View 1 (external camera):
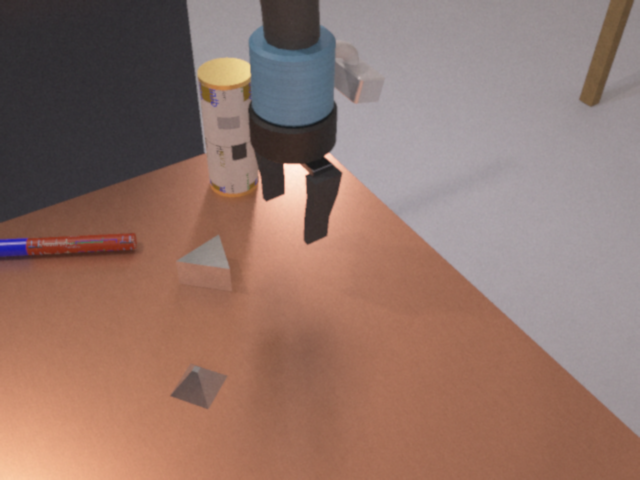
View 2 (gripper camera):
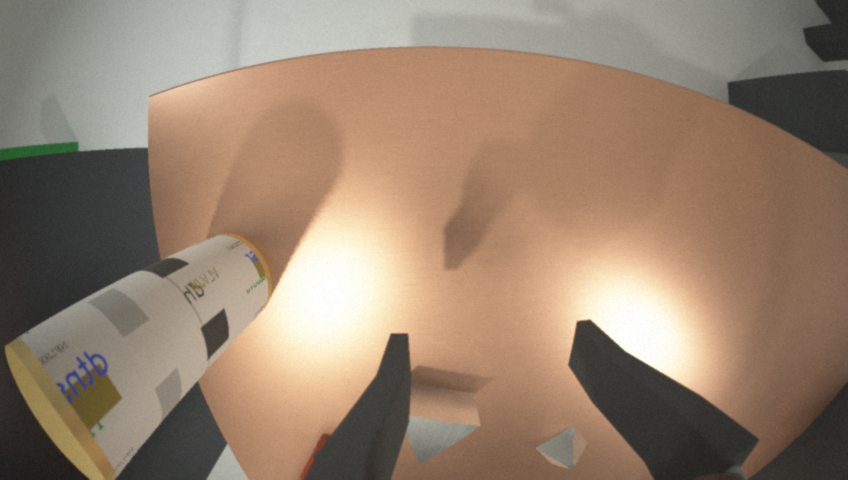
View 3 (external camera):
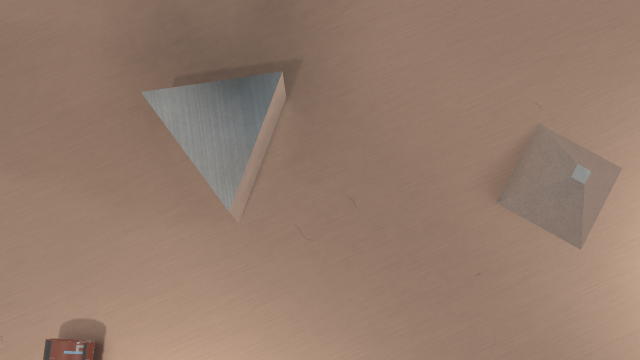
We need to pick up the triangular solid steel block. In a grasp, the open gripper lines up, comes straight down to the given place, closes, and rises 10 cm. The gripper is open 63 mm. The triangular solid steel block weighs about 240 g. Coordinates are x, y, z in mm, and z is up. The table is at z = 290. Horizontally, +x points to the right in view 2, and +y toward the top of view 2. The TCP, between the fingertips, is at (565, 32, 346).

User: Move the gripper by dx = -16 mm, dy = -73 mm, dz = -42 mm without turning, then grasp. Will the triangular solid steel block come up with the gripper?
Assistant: Yes.

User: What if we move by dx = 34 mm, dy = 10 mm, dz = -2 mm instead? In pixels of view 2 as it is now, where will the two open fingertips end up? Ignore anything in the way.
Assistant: (503, 329) and (641, 311)

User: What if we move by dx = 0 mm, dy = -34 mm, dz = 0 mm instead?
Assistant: (412, 420) and (555, 407)

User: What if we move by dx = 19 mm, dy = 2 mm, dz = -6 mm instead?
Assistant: (460, 344) and (605, 328)
